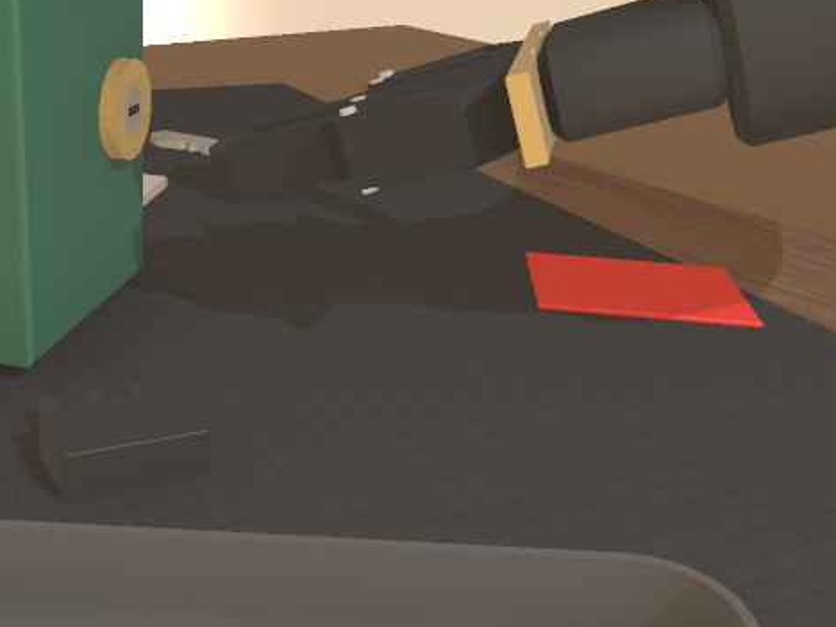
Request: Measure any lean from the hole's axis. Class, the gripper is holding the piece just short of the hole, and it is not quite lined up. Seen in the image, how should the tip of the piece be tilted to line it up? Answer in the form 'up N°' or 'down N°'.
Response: down 3.2°
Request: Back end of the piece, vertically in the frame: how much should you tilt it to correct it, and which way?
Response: 3.2°, up
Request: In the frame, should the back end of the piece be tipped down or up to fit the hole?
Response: up
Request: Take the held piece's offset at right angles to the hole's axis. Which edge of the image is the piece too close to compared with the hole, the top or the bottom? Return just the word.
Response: bottom
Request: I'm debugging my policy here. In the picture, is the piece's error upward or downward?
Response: Downward
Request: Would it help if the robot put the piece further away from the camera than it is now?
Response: No
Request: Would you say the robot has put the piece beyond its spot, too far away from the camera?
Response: Yes
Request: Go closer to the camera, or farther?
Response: Closer.
